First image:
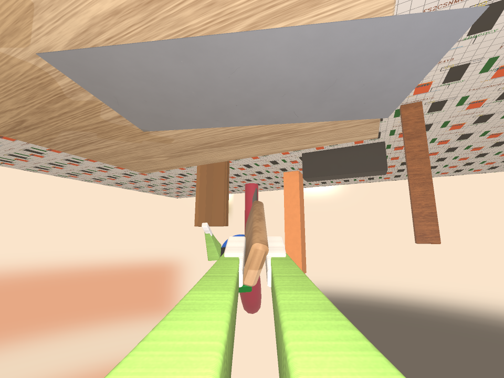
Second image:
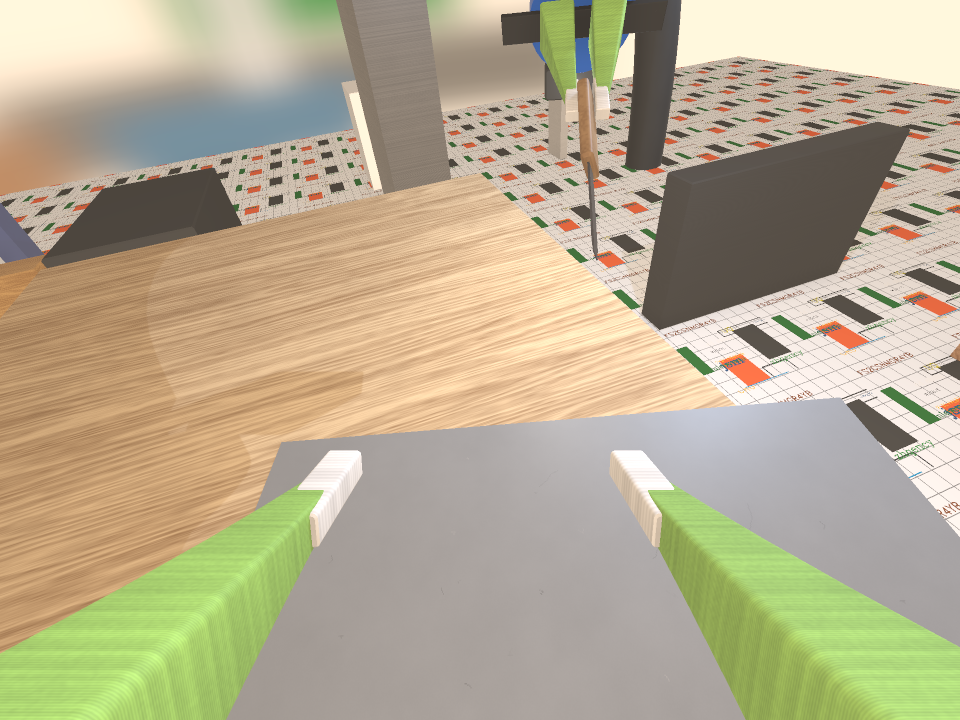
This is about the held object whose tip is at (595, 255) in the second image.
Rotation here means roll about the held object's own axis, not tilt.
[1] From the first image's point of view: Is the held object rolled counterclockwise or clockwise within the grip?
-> Clockwise
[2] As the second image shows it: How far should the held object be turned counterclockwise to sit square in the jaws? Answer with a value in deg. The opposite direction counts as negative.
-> -18
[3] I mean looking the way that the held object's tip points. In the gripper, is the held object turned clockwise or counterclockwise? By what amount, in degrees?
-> Clockwise, 18°
